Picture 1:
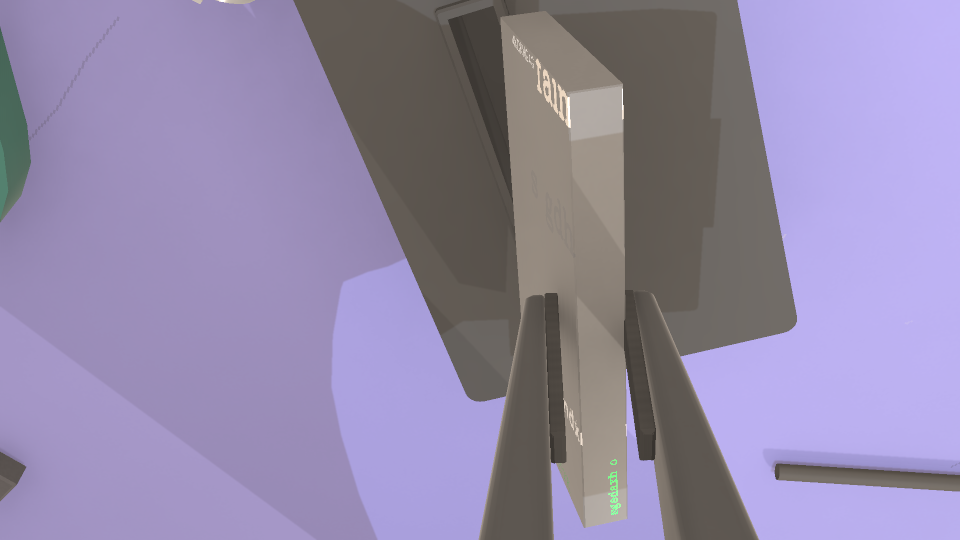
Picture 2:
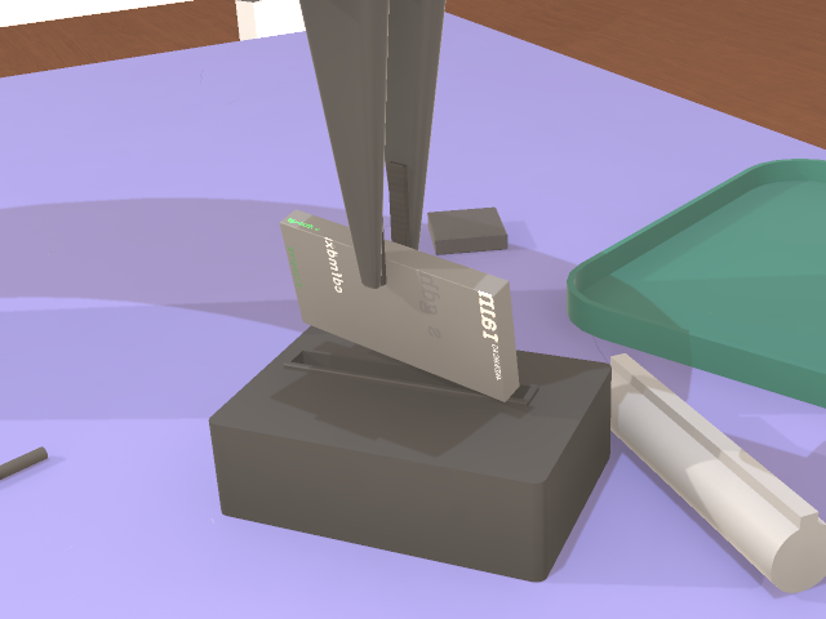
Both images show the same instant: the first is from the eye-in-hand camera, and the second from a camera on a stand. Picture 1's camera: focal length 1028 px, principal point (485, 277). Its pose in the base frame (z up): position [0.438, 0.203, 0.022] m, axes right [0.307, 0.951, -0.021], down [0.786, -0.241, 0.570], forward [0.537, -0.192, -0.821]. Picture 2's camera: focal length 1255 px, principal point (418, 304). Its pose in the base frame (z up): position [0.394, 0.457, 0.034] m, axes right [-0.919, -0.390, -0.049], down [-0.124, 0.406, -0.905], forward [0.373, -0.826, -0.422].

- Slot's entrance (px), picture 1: (534, 201)
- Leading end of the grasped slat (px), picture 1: (534, 221)
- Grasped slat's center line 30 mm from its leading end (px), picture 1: (589, 312)
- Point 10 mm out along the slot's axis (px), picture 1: (535, 233)
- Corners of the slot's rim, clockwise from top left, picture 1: (447, 19), (493, 5), (605, 349), (568, 358)
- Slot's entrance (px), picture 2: (407, 373)
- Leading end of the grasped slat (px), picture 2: (406, 353)
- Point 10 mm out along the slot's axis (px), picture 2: (405, 341)
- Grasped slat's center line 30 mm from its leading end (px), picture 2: (391, 266)
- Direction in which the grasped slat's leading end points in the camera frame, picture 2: [0.12, 0.77, 0.63]
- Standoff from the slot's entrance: 6.3 mm
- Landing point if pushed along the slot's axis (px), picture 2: (407, 373)
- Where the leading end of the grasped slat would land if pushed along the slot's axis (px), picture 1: (534, 202)
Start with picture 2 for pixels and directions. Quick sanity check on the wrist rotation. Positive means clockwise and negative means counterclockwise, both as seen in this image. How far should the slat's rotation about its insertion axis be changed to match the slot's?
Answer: -14°
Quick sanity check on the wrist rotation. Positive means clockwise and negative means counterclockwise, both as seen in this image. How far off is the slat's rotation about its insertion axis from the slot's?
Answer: 14°
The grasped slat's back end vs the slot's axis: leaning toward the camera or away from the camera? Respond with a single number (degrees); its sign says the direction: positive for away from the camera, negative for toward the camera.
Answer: -14
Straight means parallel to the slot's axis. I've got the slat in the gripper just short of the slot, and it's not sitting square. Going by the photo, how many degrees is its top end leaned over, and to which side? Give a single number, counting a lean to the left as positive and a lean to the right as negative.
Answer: 5°
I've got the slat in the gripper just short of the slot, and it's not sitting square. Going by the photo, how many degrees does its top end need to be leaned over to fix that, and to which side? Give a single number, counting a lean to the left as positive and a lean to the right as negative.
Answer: -5°
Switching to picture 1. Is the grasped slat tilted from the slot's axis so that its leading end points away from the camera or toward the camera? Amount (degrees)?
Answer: Away, 5 deg
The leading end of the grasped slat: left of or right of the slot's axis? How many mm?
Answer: Left, 0.1 mm
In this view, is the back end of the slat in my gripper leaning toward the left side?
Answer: No
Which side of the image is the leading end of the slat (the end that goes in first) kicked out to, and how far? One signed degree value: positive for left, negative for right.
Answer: 14°
